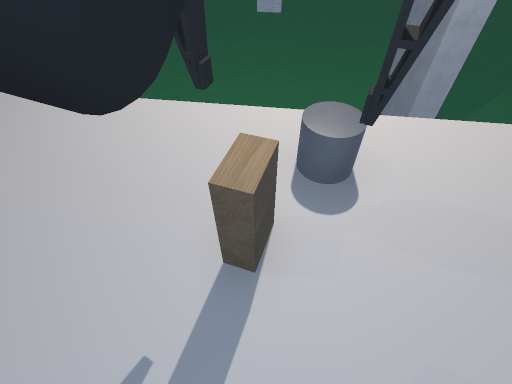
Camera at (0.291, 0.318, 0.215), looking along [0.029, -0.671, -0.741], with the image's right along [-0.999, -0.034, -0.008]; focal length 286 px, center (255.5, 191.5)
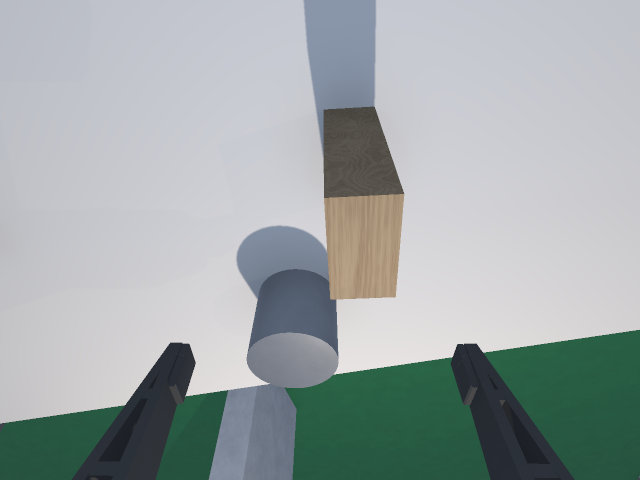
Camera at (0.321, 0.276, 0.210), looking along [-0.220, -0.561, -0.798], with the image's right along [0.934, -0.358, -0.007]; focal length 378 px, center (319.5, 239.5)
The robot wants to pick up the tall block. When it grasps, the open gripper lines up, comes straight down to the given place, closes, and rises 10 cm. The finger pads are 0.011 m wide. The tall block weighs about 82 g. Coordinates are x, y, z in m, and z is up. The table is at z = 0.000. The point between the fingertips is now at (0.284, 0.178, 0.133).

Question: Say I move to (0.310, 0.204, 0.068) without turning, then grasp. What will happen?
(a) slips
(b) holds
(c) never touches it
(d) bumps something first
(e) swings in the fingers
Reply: b

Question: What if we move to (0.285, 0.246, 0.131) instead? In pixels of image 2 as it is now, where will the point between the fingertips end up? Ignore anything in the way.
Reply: (225, 172)

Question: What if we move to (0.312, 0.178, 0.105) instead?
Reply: (392, 274)

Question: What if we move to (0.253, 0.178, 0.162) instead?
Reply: (222, 463)

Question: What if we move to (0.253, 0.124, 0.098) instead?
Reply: (304, 370)

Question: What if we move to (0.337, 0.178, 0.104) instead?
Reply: (461, 253)

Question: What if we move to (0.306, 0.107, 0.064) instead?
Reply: (402, 314)

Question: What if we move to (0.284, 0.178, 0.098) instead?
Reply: (322, 280)
